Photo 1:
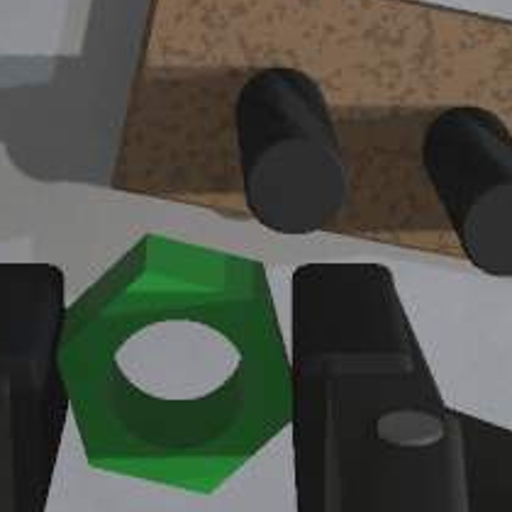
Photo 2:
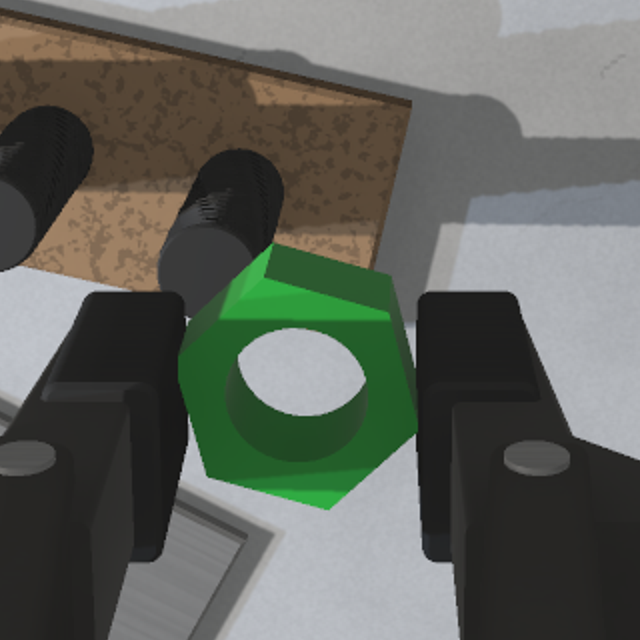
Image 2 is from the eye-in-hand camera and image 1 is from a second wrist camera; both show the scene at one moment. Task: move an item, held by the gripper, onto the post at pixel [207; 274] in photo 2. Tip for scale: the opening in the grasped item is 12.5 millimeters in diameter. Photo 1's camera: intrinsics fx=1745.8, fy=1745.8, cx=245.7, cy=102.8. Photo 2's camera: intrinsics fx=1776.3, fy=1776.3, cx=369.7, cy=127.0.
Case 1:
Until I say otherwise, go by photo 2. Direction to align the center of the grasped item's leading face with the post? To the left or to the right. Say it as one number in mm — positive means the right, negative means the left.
-12

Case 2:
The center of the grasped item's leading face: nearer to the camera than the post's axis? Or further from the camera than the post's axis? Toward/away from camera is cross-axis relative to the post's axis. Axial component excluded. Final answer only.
Nearer

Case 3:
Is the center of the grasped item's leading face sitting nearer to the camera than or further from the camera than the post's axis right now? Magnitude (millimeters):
Nearer, 8 mm

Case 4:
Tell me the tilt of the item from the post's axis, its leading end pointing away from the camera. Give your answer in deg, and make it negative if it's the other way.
0
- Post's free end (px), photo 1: (296, 187)
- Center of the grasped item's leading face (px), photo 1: (178, 339)
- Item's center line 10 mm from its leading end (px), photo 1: (177, 384)
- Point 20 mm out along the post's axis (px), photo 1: (309, 247)
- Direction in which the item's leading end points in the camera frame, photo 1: [-0.03, -0.27, 0.96]
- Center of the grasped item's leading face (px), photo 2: (304, 353)
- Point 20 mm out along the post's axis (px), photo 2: (182, 339)
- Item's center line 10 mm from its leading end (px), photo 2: (296, 395)
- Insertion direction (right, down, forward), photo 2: [0.04, -0.25, 0.97]
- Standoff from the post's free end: 33 mm
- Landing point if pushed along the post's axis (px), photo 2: (326, 240)
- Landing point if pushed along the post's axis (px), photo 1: (178, 222)
